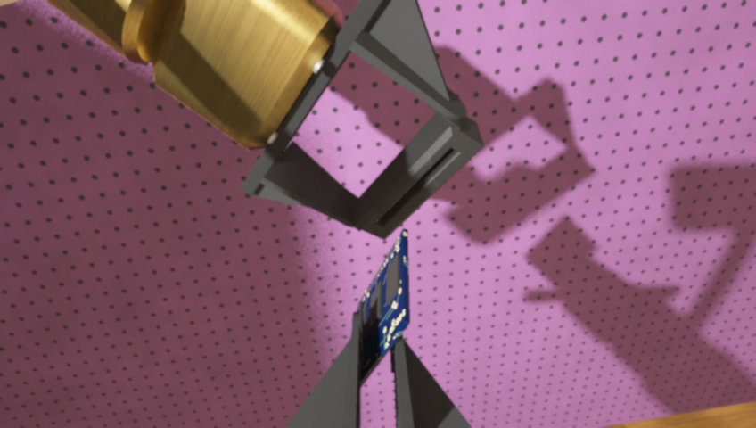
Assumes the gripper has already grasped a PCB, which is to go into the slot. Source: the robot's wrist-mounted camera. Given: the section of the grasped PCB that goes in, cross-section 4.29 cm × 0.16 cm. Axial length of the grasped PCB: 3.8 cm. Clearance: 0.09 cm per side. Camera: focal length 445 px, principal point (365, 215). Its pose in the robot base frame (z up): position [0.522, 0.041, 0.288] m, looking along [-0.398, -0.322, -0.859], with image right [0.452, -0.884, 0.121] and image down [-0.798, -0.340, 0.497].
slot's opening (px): (413, 191)
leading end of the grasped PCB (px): (380, 269)
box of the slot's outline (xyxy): [374, 148, 458, 227]
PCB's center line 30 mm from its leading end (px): (377, 340)
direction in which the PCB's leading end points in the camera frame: [0.06, -0.64, 0.77]
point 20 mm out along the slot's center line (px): (419, 231)
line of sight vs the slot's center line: 43°
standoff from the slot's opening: 0.023 m
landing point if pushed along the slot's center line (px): (378, 223)
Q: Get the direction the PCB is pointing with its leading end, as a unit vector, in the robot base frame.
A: [0.23, -0.08, -0.97]
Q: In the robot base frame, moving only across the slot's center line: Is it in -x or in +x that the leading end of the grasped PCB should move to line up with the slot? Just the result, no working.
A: +x
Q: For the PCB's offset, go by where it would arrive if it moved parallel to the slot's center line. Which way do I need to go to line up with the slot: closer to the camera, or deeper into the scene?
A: Closer to the camera.
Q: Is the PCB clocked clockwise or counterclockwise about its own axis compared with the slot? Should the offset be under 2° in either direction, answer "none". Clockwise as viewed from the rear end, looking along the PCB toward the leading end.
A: counterclockwise
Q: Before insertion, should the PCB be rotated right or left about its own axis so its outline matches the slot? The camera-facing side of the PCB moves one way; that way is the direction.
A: right
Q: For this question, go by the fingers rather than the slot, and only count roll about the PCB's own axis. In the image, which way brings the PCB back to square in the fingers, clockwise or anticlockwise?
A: anticlockwise
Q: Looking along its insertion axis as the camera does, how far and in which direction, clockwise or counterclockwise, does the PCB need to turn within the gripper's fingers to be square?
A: It needs to turn 23° counterclockwise in the fingers.
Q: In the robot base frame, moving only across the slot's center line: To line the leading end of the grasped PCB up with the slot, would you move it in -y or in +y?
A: -y
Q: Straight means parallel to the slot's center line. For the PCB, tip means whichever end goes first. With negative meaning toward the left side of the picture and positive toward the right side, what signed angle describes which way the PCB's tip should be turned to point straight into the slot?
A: -3°
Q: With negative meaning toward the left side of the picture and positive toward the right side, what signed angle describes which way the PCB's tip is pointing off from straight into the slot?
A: +3°
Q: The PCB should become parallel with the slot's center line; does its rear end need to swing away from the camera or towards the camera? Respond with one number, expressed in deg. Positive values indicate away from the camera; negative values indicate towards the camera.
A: +7
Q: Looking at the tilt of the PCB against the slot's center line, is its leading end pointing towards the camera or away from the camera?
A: away
